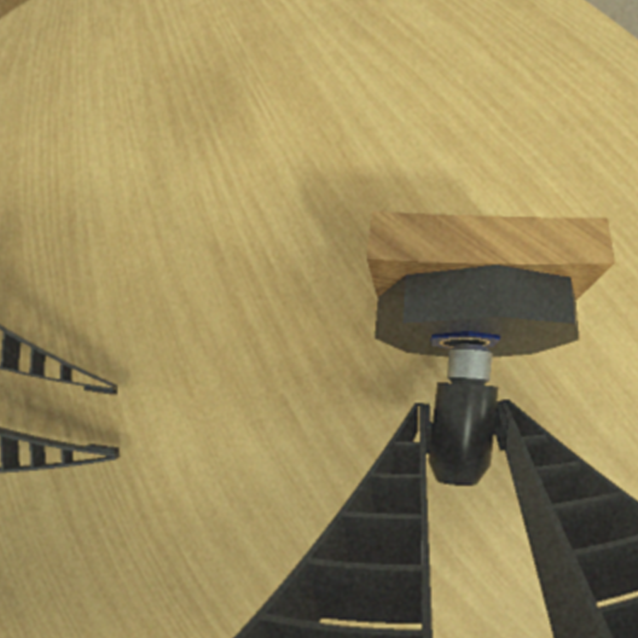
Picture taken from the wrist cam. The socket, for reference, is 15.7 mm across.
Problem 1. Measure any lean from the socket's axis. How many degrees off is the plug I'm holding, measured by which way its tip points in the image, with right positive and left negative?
4°

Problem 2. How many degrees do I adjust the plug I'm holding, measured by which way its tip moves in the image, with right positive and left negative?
-4°

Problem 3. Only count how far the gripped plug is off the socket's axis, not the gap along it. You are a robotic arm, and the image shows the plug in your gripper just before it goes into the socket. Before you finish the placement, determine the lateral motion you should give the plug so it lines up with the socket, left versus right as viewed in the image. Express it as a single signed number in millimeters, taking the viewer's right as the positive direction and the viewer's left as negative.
-2.4 mm

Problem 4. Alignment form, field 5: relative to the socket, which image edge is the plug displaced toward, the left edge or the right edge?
Right edge

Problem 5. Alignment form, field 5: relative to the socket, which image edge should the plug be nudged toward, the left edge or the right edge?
Left edge
